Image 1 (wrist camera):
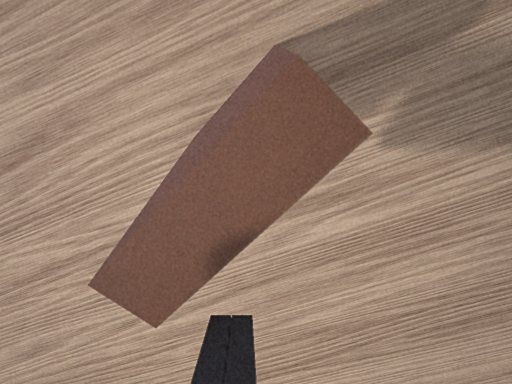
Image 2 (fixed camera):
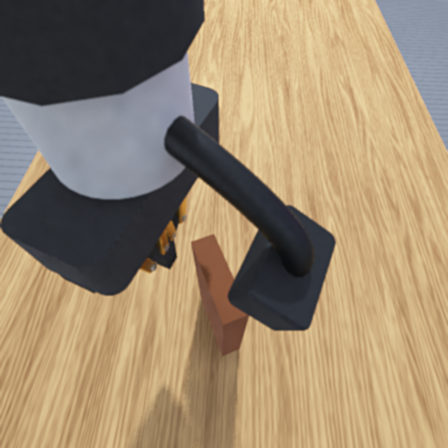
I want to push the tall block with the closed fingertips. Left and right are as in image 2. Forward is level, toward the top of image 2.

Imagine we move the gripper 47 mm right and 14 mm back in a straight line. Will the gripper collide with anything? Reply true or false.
true
